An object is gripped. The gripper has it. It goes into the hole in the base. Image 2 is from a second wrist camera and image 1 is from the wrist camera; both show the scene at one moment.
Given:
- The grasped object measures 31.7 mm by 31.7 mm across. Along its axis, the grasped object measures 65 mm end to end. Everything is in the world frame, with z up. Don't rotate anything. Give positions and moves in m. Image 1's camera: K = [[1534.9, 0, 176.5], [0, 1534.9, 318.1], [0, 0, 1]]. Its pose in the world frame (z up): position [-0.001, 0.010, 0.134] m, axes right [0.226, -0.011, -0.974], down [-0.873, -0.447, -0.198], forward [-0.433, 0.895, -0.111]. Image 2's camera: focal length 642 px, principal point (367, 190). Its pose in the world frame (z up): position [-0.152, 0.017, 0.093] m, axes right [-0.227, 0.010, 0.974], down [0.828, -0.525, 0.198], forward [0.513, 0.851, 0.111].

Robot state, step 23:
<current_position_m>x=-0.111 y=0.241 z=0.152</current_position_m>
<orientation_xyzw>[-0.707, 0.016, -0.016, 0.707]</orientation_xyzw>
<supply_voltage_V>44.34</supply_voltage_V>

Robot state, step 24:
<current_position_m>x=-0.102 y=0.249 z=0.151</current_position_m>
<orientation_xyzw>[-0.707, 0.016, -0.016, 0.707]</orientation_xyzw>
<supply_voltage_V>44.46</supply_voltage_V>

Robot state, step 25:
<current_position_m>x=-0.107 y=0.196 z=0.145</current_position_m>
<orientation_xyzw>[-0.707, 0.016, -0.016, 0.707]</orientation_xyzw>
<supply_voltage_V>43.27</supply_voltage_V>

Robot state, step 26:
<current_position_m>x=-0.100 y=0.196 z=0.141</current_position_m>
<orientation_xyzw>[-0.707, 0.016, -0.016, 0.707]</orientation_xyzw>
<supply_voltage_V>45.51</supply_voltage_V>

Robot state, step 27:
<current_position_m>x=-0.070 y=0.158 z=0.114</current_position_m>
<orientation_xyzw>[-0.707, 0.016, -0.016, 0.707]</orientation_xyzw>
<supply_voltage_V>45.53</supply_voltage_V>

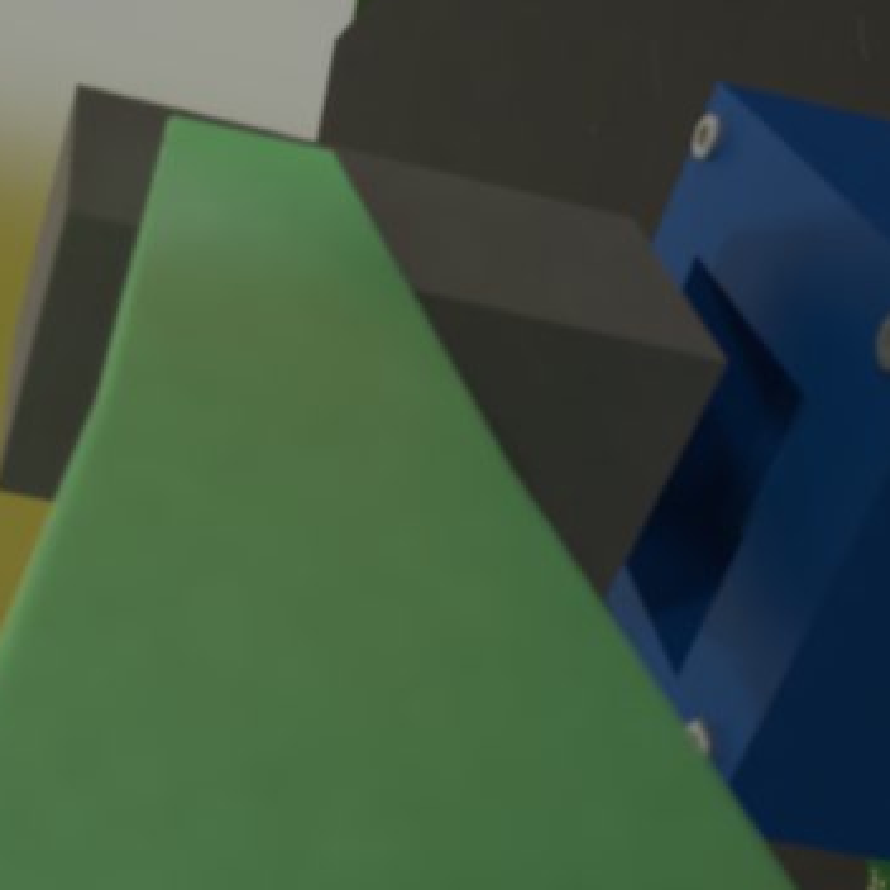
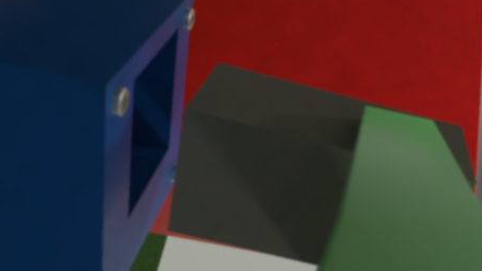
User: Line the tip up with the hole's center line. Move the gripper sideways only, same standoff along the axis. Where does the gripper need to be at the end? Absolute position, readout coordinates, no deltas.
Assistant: x=-0.074 y=0.158 z=0.114

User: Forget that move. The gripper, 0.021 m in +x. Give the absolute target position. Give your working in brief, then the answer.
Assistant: Now at x=-0.070 y=0.158 z=0.114
Move by x=0.021 y=0.000 z=0.000
x: -0.070 + 0.021 = -0.049
y: 0.158 + 0.000 = 0.158
z: 0.114 + 0.000 = 0.114
Answer: x=-0.049 y=0.158 z=0.114

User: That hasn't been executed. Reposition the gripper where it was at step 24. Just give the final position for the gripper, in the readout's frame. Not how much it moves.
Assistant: x=-0.102 y=0.249 z=0.151
